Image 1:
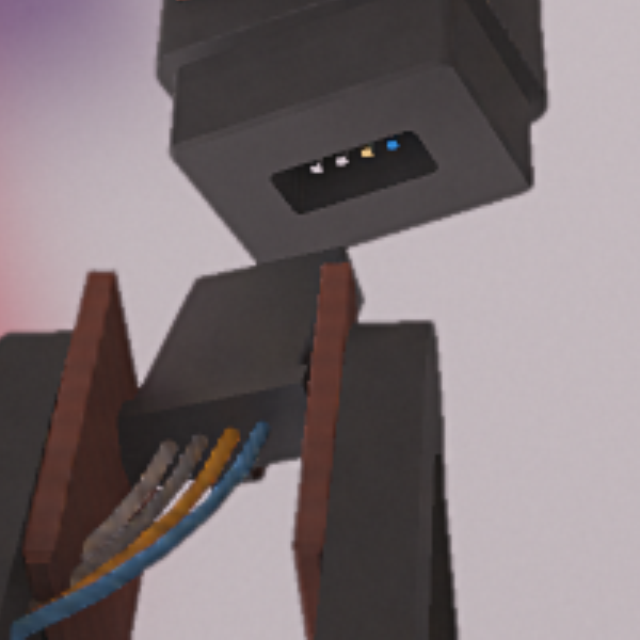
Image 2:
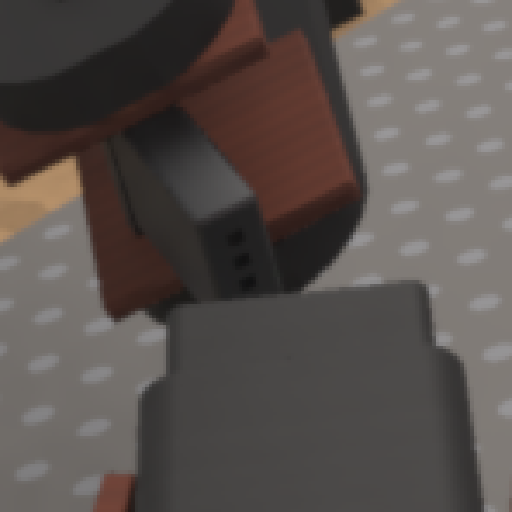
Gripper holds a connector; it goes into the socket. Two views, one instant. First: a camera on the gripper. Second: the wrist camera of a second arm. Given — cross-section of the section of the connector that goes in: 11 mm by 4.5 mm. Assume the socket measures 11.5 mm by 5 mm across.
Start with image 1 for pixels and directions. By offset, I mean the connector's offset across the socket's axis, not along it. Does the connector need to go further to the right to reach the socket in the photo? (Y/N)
Y

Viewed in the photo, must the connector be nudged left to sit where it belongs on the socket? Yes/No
No

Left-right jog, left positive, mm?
-4.9 mm

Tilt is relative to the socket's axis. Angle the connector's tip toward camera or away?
toward

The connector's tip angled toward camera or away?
away

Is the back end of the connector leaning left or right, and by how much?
Left, 11°

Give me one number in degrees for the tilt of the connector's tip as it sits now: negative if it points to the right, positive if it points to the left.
-11°

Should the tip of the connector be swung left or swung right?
It should be swung left.

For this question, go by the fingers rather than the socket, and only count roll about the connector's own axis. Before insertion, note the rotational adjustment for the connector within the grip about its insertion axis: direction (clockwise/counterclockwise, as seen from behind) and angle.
Clockwise, 14°

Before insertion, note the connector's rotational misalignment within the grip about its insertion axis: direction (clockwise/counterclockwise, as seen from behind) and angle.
Counterclockwise, 14°

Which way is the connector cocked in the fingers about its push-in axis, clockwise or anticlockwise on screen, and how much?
anticlockwise, 14°

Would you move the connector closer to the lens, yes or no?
No

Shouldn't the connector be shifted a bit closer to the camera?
No

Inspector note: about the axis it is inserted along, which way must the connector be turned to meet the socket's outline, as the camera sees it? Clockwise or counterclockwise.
counterclockwise
